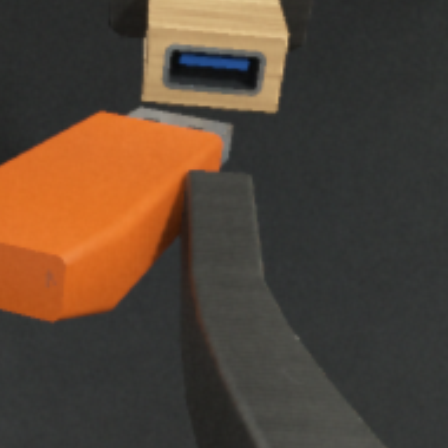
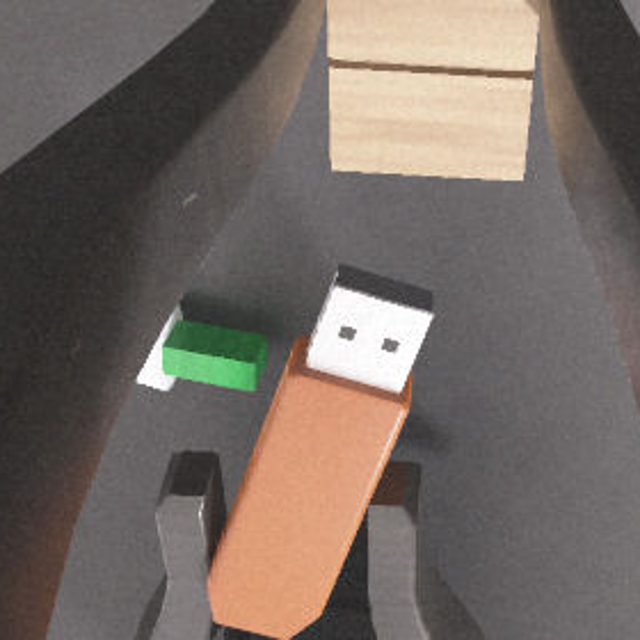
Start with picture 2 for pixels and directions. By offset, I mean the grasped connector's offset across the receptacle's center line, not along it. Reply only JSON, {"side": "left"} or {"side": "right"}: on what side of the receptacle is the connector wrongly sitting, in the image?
{"side": "left"}
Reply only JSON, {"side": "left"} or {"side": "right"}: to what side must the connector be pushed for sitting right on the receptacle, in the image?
{"side": "right"}
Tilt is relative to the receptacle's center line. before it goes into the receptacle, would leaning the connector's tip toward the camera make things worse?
no
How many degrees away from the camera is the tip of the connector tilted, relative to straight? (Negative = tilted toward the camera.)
11°
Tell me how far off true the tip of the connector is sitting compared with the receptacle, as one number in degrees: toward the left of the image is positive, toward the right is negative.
-18°
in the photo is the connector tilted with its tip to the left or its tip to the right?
right
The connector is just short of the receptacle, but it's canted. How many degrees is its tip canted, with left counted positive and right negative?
-18°
